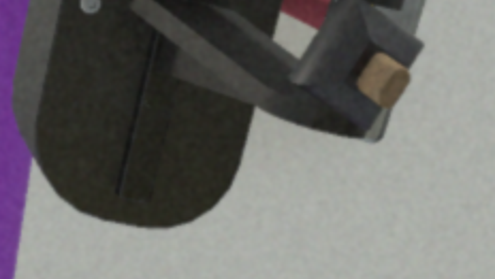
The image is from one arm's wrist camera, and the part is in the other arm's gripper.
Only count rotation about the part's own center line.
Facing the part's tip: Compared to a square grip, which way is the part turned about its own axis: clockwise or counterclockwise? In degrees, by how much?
clockwise, 18.1°

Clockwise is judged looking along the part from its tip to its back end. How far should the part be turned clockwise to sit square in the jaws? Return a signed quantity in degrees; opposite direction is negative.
-18.1

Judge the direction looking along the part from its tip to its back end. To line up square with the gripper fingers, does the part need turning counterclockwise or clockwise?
counterclockwise

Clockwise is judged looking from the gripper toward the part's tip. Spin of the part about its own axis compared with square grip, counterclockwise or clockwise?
counterclockwise
